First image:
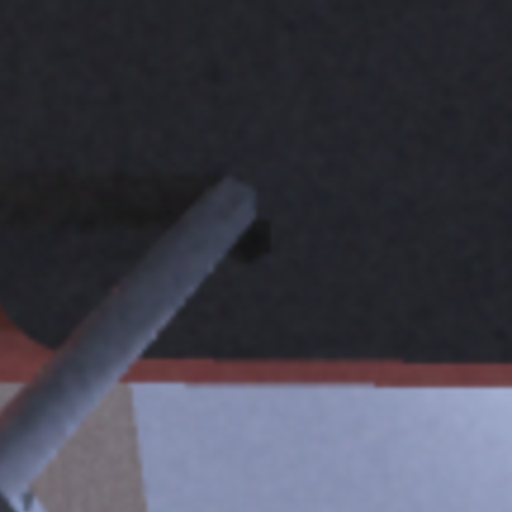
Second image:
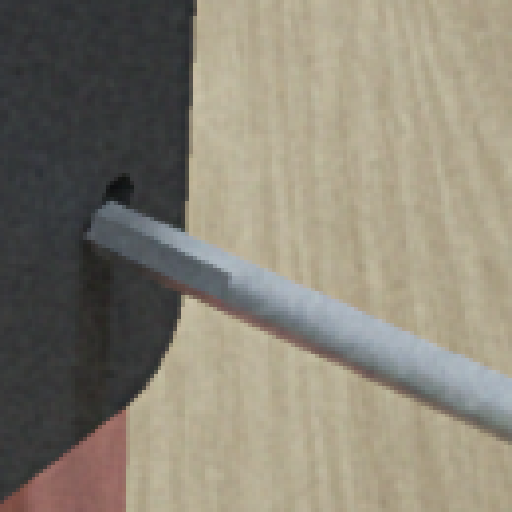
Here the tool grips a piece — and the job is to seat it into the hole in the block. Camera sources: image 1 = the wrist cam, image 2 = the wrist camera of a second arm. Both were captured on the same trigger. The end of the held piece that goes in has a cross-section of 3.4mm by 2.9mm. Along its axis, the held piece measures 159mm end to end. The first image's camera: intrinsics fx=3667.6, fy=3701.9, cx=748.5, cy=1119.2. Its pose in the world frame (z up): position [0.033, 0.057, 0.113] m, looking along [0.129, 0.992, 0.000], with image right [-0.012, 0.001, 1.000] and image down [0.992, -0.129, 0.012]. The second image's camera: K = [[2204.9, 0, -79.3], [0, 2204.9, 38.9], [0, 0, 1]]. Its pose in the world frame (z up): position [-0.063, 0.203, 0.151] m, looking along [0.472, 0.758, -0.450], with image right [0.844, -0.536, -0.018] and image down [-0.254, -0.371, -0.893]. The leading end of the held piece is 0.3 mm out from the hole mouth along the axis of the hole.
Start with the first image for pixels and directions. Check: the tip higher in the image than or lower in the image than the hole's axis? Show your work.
Tip at [232, 203], hole at [244, 236]
Gap along the axis ≈ 0.3 mm
Pushed straight in, it lands at [232, 202]
Its miss has a component of 34.6 px up in the image
Scale that way ≈ 16.09 px/mm
Offset = 34.6 / 16.09 = 2.2 mm
Answer: Higher
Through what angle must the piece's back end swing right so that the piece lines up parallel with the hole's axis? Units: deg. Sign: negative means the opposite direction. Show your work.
Tip at [232, 203]
50 mm back along its center line: [40, 418]
If it were straight, that would be at [101, 374]
The difference has a component of 64.2 px left
At about 19.54 px/mm, that's 64.2 / 19.54 = 3.3 mm
Its back end leans asin(3.3 / 50) = 4° that way, so its tip points right
Answer: +4
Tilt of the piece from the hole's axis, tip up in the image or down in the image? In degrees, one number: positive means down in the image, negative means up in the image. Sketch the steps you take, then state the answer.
Tip at [232, 203]
50 mm back along its center line: [40, 418]
If it were straight, that would be at [101, 374]
The difference has a component of 44.3 px down in the image
At about 19.68 px/mm, that's 44.3 / 19.68 = 2.3 mm
Its back end leans asin(2.3 / 50) = 3° that way, so its tip points up in the image
Answer: -3
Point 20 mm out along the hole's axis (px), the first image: [200, 299]
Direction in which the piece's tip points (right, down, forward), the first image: [0.07, -0.44, 0.90]
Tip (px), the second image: [98, 225]
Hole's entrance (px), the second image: [116, 200]
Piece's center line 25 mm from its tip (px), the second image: [470, 393]
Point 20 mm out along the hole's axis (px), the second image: [400, 317]
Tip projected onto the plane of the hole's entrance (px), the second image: [95, 223]
